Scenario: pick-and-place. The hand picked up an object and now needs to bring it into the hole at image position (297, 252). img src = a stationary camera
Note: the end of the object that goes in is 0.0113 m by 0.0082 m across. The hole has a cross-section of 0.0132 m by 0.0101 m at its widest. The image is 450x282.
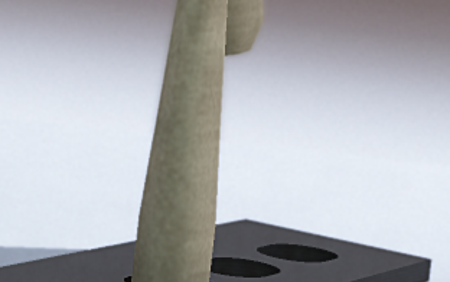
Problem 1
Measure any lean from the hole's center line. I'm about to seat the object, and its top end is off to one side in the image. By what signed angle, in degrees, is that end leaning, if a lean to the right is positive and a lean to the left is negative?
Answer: -8.9°
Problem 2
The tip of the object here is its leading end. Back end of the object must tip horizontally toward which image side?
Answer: Right
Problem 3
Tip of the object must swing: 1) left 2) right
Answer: 1
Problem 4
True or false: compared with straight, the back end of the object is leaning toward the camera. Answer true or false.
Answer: true
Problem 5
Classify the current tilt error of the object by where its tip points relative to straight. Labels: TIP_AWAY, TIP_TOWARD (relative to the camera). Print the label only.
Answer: TIP_AWAY
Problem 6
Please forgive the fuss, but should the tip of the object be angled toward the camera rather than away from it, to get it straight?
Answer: Yes
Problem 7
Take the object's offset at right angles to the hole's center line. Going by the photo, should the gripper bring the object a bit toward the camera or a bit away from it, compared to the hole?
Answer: A bit toward the camera, 6.1 mm.
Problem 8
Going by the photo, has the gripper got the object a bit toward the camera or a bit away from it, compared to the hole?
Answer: A bit away from the camera, 6.1 mm.
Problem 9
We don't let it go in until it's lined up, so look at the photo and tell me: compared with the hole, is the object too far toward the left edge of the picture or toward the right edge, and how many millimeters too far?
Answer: Toward the left edge, 12.6 mm
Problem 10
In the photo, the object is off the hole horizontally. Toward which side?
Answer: The left side
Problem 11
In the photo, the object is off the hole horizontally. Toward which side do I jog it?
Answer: The right side
